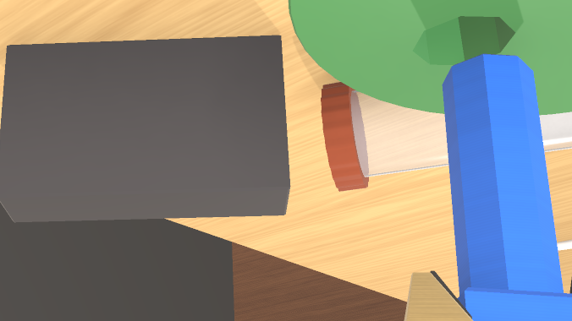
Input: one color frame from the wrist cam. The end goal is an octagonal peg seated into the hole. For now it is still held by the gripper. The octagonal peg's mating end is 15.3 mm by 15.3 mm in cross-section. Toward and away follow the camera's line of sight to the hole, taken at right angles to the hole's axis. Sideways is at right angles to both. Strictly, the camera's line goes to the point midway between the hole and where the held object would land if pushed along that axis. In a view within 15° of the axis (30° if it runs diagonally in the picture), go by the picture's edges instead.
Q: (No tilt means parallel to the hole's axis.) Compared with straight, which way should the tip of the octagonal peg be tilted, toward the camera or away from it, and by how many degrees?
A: Toward the camera, 5°

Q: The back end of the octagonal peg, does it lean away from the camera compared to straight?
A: No

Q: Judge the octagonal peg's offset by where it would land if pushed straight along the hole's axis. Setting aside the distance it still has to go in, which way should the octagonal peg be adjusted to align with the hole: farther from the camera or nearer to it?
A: Nearer

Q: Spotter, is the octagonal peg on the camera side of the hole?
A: No

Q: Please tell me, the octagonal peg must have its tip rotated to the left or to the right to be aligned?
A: To the left.

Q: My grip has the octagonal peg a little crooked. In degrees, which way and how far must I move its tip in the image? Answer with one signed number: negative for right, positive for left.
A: 2°
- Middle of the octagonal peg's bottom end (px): (486, 75)
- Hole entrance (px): (463, 41)
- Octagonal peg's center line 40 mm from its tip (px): (508, 271)
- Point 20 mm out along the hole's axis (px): (477, 135)
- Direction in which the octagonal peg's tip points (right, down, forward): [0.07, -0.90, 0.44]
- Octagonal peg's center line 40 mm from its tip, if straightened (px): (519, 276)
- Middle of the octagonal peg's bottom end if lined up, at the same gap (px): (467, 70)
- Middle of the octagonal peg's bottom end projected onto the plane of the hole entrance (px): (481, 47)
